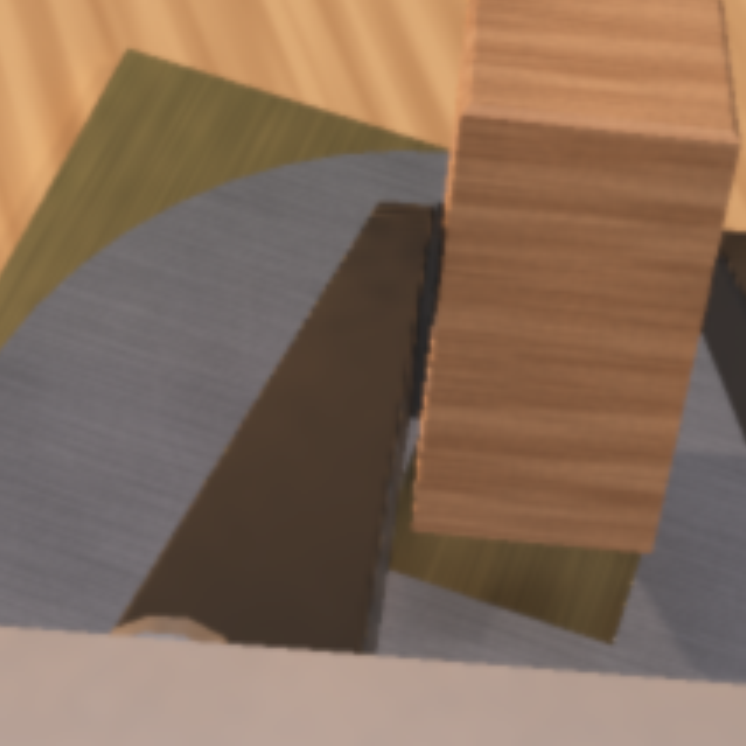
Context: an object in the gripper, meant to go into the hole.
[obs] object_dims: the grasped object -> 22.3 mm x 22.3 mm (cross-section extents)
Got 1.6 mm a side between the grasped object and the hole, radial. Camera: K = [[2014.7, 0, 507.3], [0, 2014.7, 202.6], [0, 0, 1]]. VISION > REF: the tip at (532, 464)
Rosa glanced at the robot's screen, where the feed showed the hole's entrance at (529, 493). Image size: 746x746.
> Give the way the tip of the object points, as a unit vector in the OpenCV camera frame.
[-0.11, 0.80, 0.59]

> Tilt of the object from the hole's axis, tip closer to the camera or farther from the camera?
Closer

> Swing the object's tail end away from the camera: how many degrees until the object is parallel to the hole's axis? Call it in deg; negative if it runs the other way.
-20

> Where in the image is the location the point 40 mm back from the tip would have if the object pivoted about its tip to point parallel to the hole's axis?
(577, 241)

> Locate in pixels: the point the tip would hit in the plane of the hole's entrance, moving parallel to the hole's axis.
(523, 508)

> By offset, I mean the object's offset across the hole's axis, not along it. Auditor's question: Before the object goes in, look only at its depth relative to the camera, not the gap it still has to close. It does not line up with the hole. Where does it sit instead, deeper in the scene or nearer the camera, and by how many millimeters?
Nearer the camera, 1.8 mm

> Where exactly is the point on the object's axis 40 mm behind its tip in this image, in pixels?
(587, 125)

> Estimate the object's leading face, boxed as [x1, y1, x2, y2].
[419, 382, 642, 552]

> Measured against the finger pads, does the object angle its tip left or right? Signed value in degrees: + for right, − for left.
-2

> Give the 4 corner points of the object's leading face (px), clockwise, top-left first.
(431, 382), (636, 402), (642, 552), (419, 531)

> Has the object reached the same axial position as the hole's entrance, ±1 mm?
No

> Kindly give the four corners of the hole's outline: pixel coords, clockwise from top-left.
(451, 352), (681, 427), (613, 646), (367, 562)

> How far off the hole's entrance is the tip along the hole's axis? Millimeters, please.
10.1 mm

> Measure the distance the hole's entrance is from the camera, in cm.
20.7 cm

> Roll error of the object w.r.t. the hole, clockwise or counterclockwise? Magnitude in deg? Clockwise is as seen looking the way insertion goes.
Counterclockwise, 15°

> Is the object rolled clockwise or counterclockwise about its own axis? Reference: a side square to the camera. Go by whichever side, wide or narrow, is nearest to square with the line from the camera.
Counterclockwise

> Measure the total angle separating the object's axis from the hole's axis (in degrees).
20°
